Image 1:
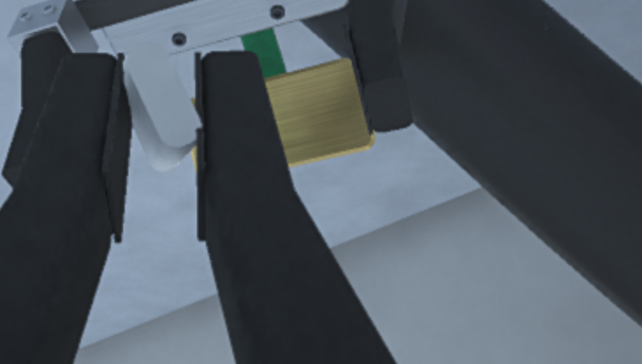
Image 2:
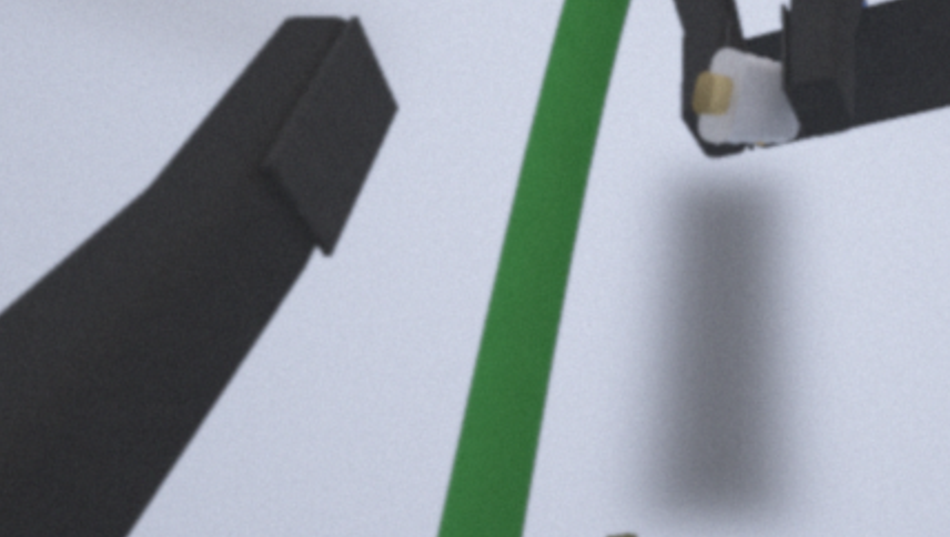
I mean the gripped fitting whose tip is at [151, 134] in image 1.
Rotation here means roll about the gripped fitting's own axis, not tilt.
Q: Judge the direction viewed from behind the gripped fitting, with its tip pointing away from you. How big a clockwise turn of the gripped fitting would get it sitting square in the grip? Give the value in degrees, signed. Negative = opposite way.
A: 25

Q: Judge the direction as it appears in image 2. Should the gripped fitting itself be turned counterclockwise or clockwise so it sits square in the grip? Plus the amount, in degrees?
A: Counterclockwise, 25°
